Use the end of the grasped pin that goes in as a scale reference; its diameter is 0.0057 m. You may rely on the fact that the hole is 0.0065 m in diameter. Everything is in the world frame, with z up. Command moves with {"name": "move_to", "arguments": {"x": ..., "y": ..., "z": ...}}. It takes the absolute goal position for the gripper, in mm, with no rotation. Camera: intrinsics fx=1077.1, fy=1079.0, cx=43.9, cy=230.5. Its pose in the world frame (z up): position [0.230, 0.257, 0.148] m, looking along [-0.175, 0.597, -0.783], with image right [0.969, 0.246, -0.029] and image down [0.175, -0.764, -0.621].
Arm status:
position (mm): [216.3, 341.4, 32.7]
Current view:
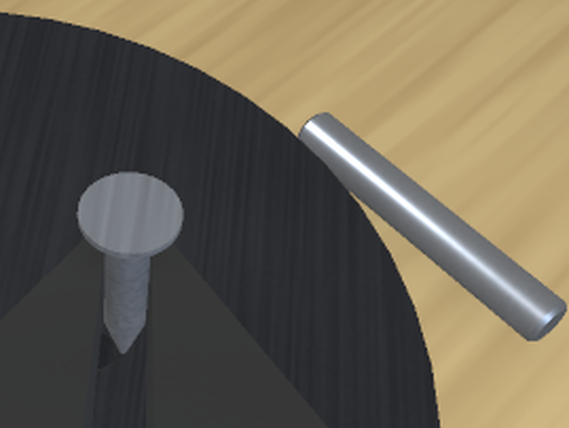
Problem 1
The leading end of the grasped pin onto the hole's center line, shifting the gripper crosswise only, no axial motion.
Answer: {"name": "move_to", "arguments": {"x": 211.8, "y": 342.5, "z": 32.7}}

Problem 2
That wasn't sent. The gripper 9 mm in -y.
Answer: {"name": "move_to", "arguments": {"x": 216.3, "y": 332.4, "z": 32.7}}
